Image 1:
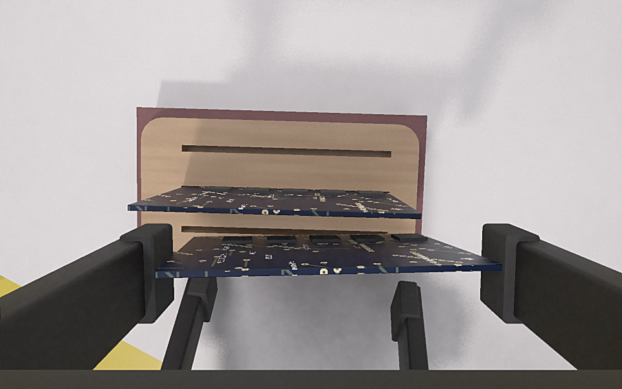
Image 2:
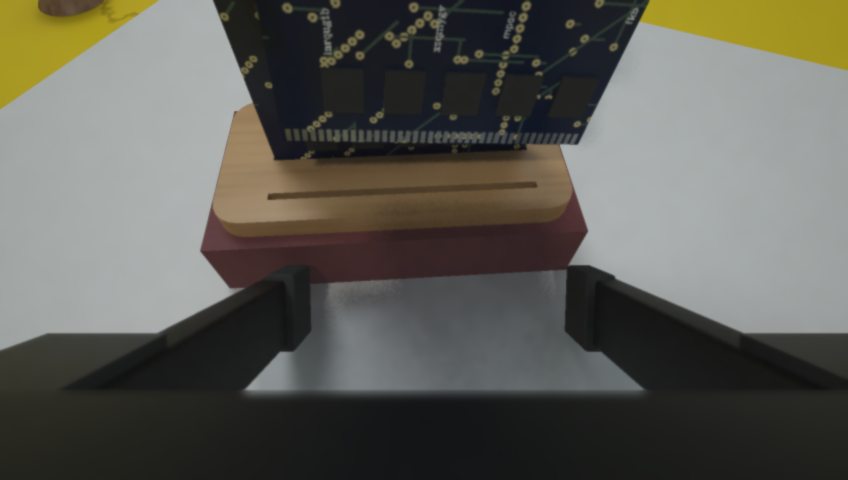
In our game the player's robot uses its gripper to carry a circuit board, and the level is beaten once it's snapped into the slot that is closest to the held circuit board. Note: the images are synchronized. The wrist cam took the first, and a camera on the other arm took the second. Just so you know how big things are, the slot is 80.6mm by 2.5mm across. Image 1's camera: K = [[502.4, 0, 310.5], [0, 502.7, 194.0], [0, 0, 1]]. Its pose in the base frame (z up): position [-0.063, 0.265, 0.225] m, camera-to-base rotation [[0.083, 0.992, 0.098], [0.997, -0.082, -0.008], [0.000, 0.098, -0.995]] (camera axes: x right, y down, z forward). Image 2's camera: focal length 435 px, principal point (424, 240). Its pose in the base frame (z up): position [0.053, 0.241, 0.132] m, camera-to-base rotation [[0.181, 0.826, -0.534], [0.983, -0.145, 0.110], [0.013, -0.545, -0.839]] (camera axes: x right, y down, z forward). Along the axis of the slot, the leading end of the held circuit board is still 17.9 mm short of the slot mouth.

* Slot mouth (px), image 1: (284, 231)
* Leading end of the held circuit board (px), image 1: (308, 237)
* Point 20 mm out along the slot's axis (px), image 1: (281, 241)
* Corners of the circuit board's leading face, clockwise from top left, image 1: (199, 236), (413, 233), (413, 237), (199, 240)
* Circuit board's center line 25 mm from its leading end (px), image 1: (316, 246)
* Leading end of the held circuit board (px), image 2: (437, 141)
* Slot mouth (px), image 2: (404, 190)
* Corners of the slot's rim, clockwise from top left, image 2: (271, 193), (532, 181), (534, 187), (270, 200)
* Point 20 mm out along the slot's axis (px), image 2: (402, 141)
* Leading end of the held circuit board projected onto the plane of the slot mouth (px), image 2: (434, 185)
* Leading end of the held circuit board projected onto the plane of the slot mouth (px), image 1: (308, 228)

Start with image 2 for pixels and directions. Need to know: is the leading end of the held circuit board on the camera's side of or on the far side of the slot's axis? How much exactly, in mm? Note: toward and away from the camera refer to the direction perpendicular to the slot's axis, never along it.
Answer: 2 mm to the far side

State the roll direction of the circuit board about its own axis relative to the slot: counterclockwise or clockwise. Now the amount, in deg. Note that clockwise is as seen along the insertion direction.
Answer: 2° counterclockwise

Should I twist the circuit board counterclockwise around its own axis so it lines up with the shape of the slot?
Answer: No

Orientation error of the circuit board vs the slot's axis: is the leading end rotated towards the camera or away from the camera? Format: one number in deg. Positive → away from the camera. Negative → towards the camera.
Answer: -4

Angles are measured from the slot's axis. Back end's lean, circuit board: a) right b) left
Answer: a
